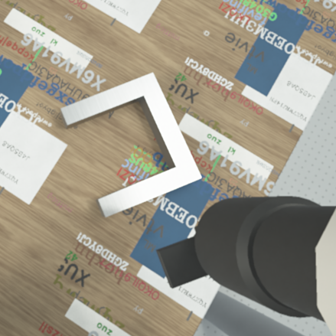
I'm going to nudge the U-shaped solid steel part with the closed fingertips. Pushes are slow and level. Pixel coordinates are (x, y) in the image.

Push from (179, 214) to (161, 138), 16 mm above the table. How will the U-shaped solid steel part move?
It slides, and turns counterclockwise by about 15° (seen from above).
